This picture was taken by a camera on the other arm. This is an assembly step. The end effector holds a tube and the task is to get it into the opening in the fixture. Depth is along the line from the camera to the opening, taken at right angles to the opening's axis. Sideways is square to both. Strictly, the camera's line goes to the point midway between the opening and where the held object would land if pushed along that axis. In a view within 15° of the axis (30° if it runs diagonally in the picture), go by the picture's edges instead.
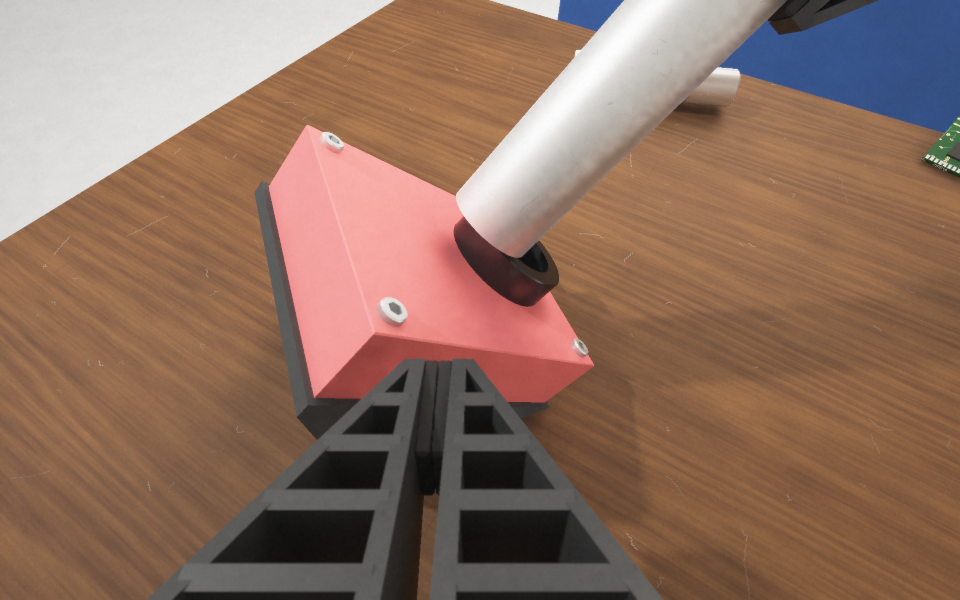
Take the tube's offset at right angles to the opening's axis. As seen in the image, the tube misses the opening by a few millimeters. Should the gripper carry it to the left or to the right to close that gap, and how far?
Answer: To the right, 9.4 mm
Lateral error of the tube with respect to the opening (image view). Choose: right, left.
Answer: Left
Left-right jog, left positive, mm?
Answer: -9.4 mm
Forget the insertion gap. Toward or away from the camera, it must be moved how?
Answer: Away from the camera
